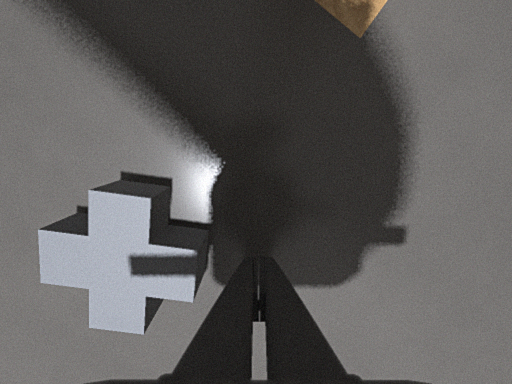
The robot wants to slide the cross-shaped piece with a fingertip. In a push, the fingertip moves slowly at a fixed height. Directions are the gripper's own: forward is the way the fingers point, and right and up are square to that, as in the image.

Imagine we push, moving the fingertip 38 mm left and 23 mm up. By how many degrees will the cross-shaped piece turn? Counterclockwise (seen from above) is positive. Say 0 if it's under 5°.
20

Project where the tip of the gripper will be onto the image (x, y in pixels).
(183, 227)

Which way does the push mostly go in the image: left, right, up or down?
left

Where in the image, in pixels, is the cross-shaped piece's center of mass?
(131, 254)

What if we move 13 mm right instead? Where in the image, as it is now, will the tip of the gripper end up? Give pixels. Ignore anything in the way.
(283, 268)

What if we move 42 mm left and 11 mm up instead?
(177, 249)

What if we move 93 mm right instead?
(438, 268)
